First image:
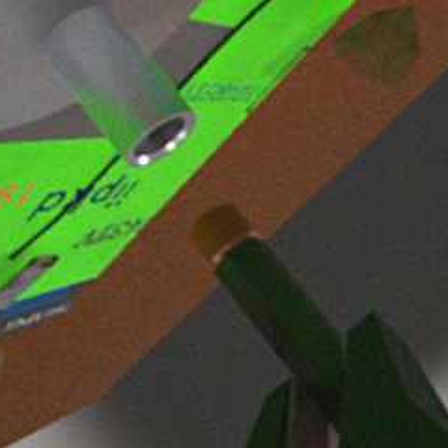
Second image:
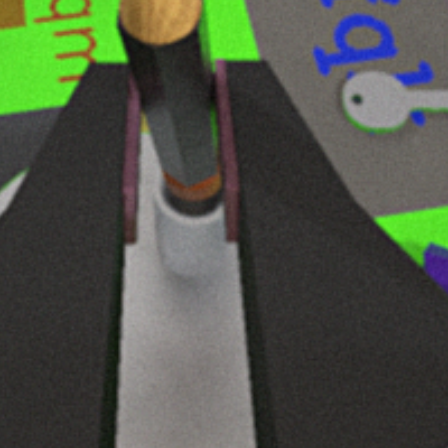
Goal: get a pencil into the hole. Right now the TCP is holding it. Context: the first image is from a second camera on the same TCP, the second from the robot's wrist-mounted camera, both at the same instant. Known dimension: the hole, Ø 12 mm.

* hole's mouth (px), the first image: (162, 140)
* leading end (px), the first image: (210, 221)
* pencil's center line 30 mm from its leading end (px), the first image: (311, 348)
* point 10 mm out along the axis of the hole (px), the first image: (193, 180)
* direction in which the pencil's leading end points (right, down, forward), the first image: [-0.62, -0.73, 0.29]
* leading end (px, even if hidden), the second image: (194, 170)
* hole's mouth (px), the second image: (194, 185)
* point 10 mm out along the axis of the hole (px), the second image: (195, 161)
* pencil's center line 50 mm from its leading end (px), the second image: (170, 54)
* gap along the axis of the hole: 20 mm
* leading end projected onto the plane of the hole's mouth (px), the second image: (193, 219)
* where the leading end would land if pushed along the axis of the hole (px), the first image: (144, 136)

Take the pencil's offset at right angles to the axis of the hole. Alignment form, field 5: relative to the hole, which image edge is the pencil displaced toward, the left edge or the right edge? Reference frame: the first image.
Left edge

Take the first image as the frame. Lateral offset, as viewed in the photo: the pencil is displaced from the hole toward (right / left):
Left

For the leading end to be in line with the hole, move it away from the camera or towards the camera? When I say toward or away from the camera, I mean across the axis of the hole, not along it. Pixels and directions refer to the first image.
away

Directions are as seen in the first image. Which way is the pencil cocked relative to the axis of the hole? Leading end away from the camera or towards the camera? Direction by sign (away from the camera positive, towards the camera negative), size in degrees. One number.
11

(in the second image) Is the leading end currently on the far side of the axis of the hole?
no

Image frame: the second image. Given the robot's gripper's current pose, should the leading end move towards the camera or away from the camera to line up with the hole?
away

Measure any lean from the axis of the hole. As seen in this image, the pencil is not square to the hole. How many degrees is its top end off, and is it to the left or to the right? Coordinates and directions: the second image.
4 degrees, to the left

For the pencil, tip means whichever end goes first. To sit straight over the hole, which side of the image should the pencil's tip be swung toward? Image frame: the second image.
Left
